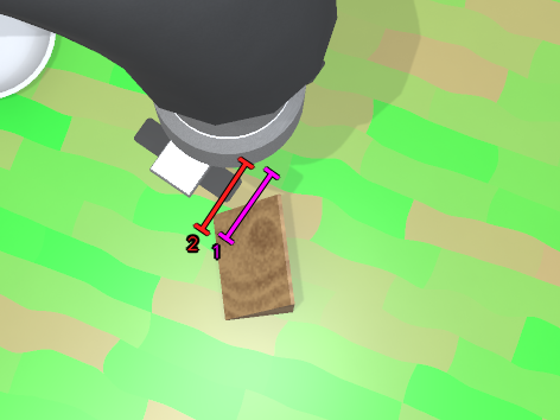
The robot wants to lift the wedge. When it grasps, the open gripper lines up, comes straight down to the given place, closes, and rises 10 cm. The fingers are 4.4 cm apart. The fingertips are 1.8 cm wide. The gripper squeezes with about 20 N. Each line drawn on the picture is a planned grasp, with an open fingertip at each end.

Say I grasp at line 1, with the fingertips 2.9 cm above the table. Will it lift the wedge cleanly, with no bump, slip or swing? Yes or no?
No
